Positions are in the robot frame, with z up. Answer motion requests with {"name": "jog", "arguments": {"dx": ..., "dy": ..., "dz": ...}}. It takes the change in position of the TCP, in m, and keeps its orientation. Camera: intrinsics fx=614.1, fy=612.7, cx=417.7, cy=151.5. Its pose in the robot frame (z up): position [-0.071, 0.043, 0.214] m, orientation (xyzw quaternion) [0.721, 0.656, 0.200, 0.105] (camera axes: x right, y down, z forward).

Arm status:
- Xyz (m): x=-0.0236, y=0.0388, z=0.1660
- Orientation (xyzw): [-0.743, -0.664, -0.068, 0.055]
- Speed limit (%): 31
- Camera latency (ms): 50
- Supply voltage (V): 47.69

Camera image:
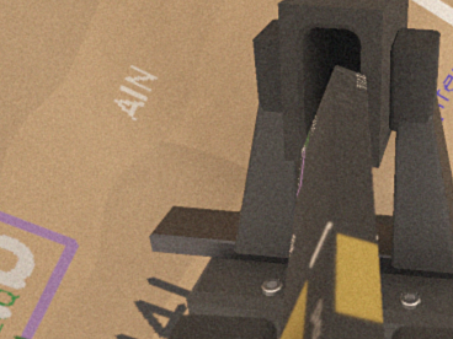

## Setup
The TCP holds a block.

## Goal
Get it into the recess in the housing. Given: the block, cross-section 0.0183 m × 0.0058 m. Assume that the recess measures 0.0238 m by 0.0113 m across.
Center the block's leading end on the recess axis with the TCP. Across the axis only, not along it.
{"name": "jog", "arguments": {"dx": -0.0020, "dy": -0.0018, "dz": -0.0005}}
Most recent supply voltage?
47.69 V
